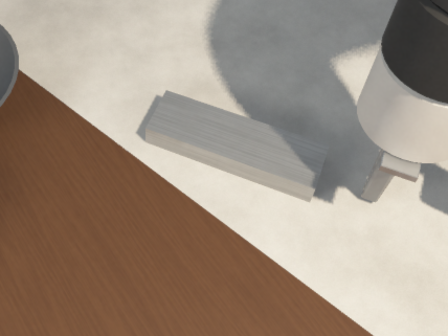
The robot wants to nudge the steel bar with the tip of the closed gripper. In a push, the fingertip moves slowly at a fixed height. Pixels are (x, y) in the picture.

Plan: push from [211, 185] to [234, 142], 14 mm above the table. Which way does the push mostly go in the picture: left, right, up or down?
up

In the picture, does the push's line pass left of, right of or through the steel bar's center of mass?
Through it

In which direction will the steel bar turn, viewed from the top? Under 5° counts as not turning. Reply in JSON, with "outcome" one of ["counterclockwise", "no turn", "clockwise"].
{"outcome": "no turn"}
